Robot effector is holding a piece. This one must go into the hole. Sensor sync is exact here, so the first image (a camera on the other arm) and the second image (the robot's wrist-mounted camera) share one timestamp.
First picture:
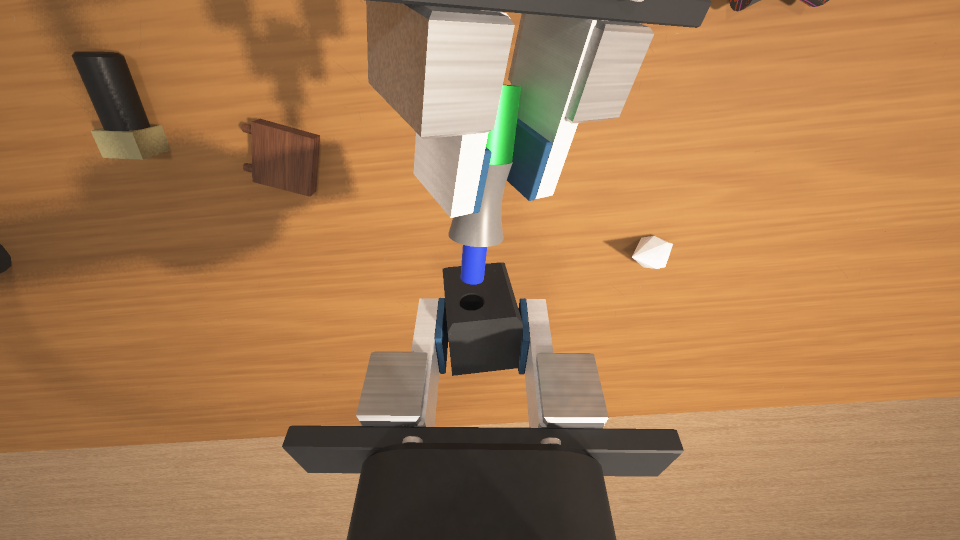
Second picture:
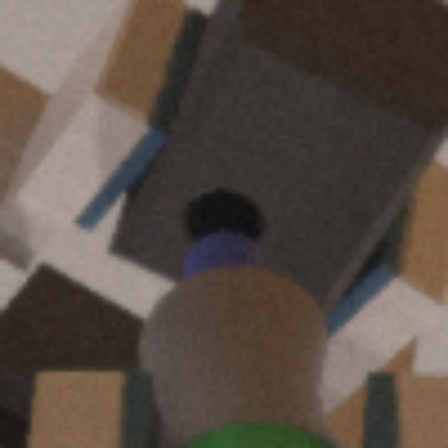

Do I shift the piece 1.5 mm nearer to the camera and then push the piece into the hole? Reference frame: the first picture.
No. Tilt the piece's back end 6° to the left and 11° nearer to the camera, pivoting on its tip. Then make that move, and slide it straight in.
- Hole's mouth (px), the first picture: (471, 301)
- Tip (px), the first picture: (472, 279)
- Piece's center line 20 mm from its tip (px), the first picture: (477, 219)
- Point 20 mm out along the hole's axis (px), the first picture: (469, 251)
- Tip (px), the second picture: (223, 263)
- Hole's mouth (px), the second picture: (223, 223)
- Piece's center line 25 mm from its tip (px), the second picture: (242, 414)
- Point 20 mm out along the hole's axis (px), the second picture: (194, 348)
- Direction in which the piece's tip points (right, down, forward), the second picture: [-0.06, -0.50, 0.86]
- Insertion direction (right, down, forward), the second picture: [0.13, -0.58, 0.80]
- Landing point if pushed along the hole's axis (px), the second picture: (234, 215)
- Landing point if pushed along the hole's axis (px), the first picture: (472, 298)
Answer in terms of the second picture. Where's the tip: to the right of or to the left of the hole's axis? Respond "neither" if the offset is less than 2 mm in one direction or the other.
neither
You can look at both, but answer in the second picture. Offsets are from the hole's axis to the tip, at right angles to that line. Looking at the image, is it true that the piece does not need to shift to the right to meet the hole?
Yes
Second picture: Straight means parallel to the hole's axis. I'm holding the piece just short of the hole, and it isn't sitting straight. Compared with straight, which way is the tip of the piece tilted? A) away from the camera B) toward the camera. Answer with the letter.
A
